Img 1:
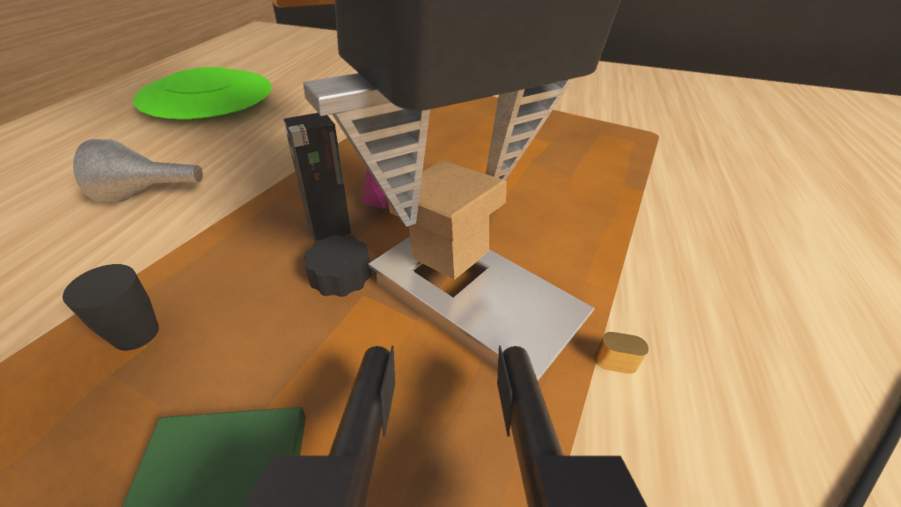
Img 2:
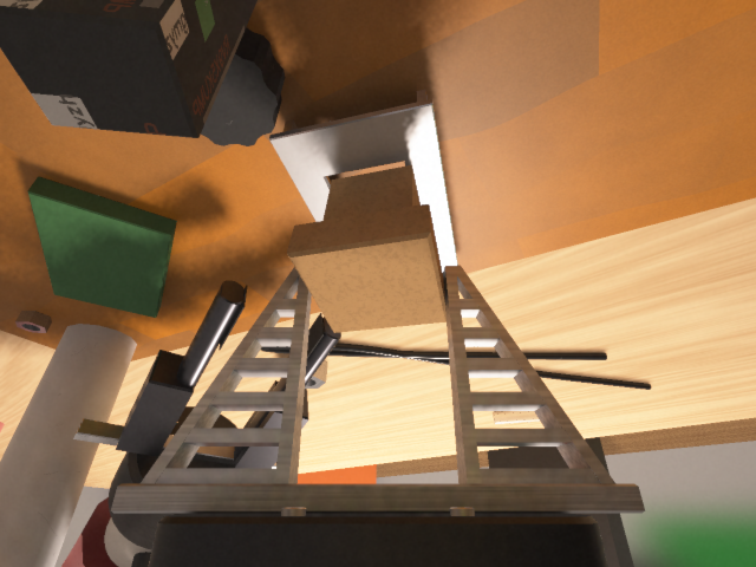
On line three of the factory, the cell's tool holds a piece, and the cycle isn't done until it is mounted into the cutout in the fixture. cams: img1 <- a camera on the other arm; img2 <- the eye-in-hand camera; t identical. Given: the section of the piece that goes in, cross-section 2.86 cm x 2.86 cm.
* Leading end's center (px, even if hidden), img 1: (451, 256)
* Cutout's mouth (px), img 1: (449, 267)
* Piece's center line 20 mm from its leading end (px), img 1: (449, 225)
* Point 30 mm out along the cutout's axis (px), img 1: (452, 222)
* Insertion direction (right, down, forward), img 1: [-0.04, 0.74, 0.67]
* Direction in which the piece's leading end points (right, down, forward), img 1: [0.06, 0.79, 0.61]
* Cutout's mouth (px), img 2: (374, 199)
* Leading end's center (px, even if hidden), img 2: (381, 203)
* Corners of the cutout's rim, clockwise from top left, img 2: (325, 177), (404, 162), (418, 218), (350, 229)
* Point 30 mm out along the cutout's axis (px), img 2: (372, 262)
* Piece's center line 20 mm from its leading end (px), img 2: (378, 240)
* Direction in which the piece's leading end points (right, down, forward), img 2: [0.05, -0.76, 0.65]
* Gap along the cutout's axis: 0.005 m
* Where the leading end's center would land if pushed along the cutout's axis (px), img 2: (381, 194)
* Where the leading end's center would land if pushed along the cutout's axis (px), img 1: (450, 263)
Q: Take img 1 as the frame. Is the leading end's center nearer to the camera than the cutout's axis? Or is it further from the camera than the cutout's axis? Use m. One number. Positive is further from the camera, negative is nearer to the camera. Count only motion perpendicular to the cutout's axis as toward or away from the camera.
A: +0.004
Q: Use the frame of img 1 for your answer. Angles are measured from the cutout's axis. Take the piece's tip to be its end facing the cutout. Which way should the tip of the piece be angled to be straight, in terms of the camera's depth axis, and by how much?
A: Away from the camera, 4.4°
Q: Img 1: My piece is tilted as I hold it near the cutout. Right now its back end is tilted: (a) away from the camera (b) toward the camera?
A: a
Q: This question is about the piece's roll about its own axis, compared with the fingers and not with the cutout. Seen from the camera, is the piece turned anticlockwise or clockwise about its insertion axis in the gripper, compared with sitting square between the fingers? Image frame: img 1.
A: Anticlockwise
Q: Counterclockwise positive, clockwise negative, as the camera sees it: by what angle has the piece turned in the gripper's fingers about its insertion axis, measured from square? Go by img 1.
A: 14.3°
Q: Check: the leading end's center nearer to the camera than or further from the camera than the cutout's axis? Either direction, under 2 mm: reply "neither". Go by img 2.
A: Nearer
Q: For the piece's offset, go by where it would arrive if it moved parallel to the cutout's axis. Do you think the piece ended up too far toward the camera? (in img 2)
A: Yes
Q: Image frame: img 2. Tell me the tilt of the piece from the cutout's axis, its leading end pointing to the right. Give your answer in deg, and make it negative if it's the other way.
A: +1.9
